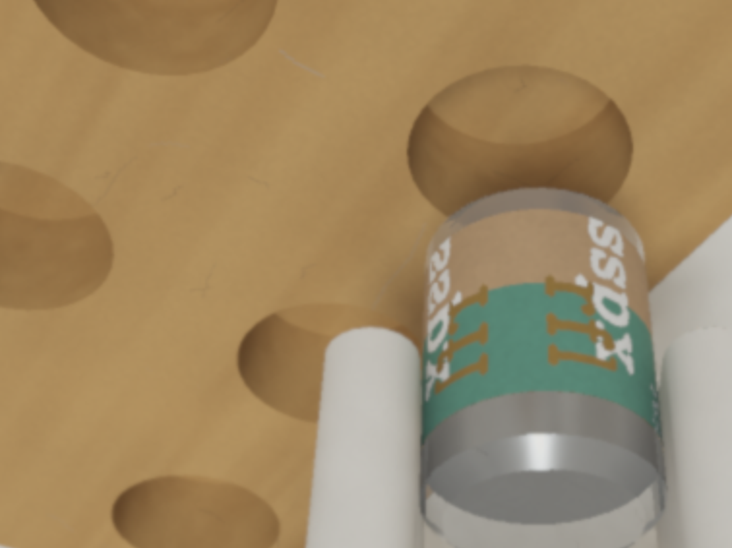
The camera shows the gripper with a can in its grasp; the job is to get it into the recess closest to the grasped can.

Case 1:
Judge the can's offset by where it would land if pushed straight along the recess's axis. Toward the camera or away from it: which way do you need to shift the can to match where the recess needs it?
Away
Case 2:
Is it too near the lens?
Yes
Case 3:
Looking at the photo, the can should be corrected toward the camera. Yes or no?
No
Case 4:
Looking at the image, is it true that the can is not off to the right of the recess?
No
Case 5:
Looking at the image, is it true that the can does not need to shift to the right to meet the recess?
Yes
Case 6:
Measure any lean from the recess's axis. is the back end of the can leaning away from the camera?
yes
